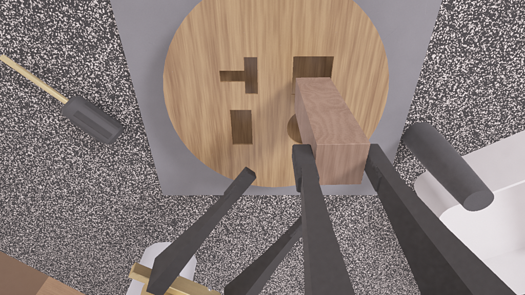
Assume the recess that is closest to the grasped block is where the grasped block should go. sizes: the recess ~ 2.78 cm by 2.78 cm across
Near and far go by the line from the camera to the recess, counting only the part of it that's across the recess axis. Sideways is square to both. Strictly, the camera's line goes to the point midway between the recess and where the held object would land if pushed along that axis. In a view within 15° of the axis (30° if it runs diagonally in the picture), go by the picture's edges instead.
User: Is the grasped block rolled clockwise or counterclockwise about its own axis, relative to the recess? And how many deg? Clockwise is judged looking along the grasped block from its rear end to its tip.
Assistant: 0 degrees

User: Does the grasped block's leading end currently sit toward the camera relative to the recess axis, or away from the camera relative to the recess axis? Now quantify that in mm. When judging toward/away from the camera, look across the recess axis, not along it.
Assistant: 10.6 mm away

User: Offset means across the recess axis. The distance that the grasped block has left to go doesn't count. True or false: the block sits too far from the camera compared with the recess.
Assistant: True

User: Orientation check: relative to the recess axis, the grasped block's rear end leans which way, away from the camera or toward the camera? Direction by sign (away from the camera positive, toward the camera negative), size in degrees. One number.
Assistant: 1

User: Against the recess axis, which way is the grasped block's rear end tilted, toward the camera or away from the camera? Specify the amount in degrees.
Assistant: 1 degree away

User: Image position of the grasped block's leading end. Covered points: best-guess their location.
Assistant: [311, 93]

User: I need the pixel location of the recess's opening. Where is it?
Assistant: [311, 76]

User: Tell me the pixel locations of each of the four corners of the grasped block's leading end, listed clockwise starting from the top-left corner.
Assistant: [295, 77], [329, 77], [326, 108], [294, 108]

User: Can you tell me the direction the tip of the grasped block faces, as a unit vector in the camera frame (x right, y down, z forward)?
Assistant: [-0.02, -0.55, 0.84]

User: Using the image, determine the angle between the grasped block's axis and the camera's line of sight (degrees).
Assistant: 25

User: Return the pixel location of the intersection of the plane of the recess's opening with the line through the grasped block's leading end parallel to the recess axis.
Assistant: [310, 91]
